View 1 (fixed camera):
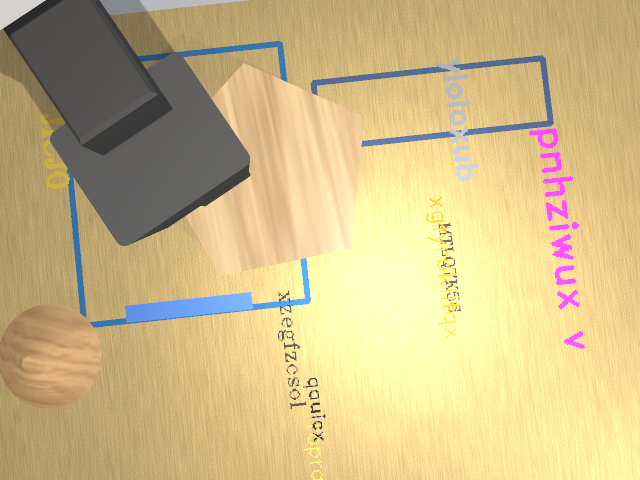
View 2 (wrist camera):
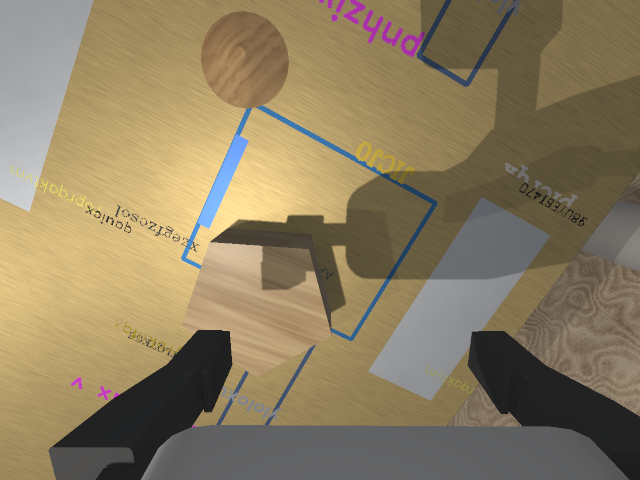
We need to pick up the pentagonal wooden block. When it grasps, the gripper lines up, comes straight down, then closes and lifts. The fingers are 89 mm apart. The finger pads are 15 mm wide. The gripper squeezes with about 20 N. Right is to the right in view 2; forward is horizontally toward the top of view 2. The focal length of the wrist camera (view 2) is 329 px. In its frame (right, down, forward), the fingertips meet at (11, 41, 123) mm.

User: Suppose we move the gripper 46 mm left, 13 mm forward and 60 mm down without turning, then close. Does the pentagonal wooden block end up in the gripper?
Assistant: Yes.

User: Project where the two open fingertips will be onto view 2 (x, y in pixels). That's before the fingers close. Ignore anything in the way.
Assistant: (175, 264) and (339, 264)
